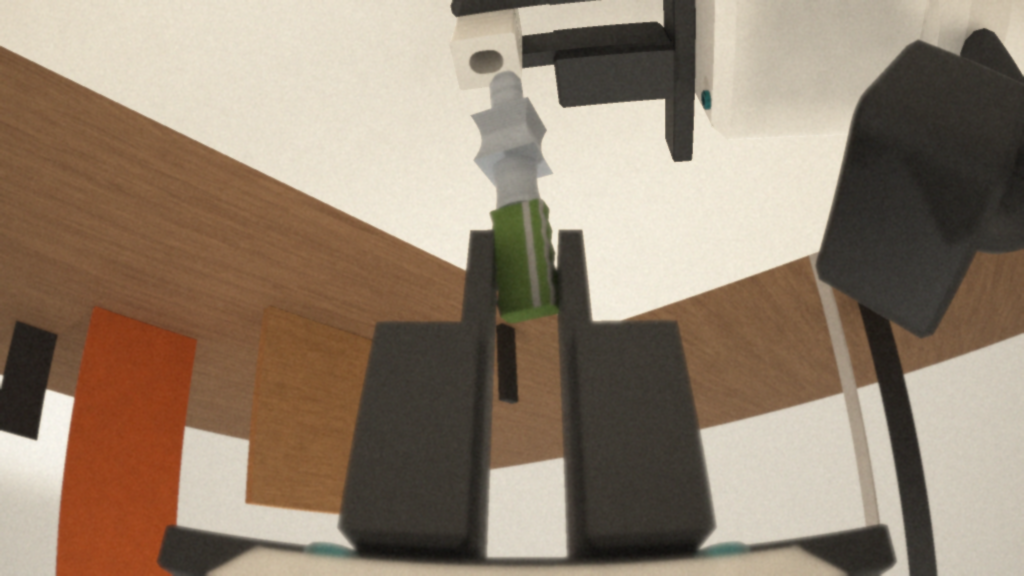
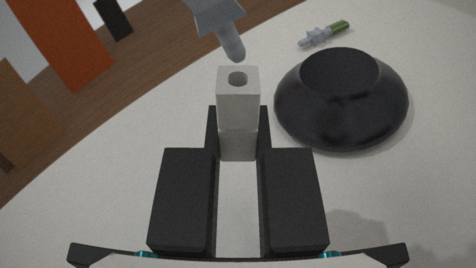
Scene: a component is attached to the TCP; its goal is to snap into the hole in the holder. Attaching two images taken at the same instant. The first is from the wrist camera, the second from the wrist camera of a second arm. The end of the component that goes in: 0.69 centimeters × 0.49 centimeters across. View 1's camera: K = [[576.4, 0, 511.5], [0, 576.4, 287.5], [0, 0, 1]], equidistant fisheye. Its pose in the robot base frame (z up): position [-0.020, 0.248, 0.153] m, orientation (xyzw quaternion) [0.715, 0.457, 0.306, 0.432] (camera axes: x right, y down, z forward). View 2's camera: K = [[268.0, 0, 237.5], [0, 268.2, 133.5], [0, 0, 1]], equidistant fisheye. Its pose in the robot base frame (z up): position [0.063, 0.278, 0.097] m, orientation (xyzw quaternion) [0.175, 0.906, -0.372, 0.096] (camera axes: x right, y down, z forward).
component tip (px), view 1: (504, 77)
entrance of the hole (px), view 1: (486, 62)
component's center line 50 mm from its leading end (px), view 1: (528, 299)
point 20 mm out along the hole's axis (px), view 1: (481, 102)
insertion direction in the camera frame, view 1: [0.01, -0.72, 0.69]
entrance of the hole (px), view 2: (238, 78)
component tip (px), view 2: (238, 57)
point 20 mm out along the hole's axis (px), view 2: (238, 15)
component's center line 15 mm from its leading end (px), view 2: (214, 8)
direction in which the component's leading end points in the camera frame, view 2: [0.37, 0.60, 0.71]
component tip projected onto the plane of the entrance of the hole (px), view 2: (238, 87)
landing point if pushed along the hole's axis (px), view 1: (505, 58)
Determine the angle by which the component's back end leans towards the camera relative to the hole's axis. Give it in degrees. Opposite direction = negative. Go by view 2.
3
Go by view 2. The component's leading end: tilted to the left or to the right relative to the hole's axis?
right
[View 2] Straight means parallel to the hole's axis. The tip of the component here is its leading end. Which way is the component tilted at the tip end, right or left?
Right
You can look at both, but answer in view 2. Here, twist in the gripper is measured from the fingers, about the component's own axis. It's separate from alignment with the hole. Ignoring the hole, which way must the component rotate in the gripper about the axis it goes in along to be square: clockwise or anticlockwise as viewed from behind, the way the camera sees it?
clockwise
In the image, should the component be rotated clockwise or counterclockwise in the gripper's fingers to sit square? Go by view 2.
clockwise
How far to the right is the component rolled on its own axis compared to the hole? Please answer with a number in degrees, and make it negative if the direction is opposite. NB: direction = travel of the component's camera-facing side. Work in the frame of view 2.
13
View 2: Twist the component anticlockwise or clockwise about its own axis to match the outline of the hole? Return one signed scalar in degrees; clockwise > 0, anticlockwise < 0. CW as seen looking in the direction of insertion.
13
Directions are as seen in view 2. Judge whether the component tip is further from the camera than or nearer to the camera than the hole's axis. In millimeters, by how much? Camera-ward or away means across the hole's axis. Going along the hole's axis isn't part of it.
nearer, 4 mm
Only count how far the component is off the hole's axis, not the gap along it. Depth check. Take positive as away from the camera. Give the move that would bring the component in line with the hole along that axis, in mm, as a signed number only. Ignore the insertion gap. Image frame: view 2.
+4
